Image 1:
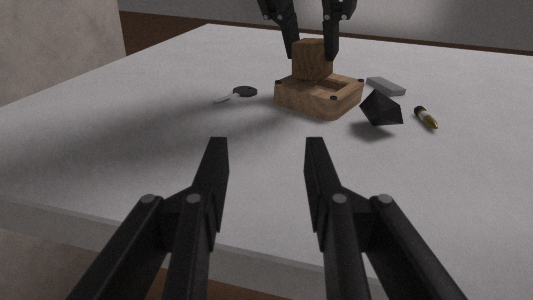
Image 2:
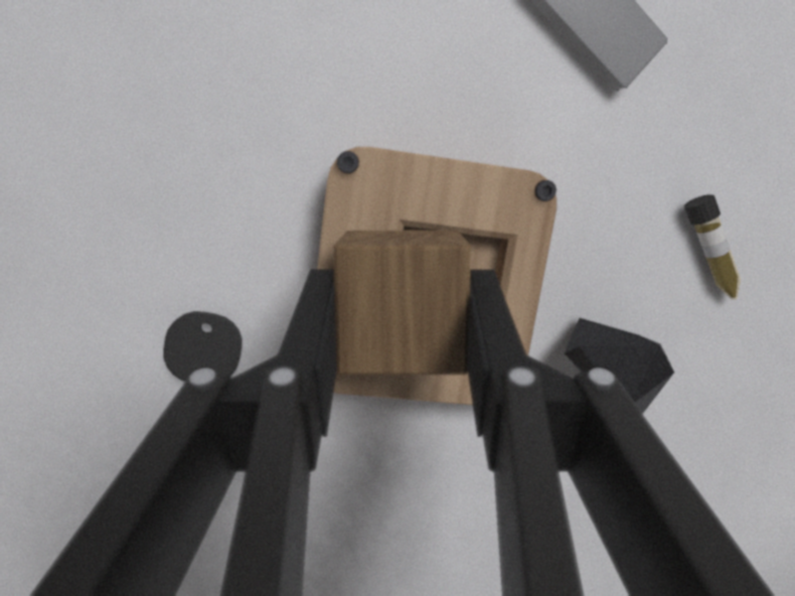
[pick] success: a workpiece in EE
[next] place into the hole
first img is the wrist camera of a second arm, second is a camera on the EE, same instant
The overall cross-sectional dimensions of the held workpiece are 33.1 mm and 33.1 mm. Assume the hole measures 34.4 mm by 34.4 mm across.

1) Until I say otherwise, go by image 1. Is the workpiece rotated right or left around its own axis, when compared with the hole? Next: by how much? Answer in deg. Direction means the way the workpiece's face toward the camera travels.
Right, 7.9°

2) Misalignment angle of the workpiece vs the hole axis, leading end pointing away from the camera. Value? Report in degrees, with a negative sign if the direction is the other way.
-2.3

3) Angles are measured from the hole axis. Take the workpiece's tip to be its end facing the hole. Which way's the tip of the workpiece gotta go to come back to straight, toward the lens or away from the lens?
Away

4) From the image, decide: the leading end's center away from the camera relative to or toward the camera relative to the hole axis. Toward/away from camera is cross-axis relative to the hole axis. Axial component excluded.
Away

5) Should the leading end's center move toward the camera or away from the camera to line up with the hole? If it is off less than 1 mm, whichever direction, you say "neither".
Toward

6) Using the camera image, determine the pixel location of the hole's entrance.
(325, 83)

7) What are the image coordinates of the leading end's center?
(312, 76)

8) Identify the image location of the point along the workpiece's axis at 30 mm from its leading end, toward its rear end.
(313, 47)

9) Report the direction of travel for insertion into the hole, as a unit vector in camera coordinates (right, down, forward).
[-0.05, 0.86, 0.51]

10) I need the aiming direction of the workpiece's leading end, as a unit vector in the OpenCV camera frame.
[0.05, 0.89, 0.46]

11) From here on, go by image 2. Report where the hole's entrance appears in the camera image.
(449, 286)

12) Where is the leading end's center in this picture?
(402, 283)

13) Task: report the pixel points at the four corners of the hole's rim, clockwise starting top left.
(404, 226), (510, 240), (492, 343), (389, 332)

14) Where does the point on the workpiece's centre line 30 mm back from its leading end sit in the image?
(402, 306)

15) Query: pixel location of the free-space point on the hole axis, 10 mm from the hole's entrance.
(456, 293)

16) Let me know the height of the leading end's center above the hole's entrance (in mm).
3.6 mm

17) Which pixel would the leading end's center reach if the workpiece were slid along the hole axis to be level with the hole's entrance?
(400, 281)

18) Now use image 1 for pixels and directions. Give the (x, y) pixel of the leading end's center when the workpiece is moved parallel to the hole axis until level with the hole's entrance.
(312, 79)

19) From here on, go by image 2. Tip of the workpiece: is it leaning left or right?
Right.

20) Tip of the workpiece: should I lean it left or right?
Left.
